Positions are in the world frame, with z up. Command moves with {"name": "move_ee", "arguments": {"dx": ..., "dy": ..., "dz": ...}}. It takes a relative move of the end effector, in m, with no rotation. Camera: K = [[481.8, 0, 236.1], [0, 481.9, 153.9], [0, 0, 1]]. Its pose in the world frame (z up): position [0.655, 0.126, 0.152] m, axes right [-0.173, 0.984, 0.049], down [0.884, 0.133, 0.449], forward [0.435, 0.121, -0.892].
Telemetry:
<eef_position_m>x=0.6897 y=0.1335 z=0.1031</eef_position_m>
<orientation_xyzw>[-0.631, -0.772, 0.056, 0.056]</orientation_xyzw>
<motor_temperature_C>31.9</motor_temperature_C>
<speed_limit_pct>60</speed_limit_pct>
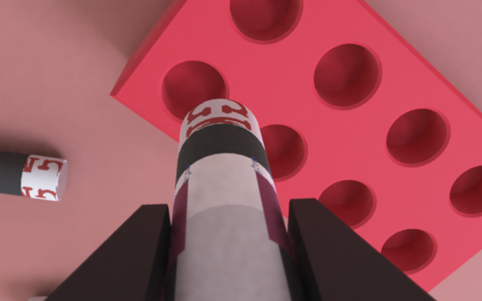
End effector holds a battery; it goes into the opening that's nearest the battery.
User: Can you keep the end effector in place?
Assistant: {"name": "move_ee", "arguments": {"dx": 0.0000, "dy": 0.0000, "dz": 0.0000}}
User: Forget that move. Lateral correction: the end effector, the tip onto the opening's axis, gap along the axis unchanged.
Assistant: {"name": "move_ee", "arguments": {"dx": 0.0068, "dy": -0.0050, "dz": 0.0000}}
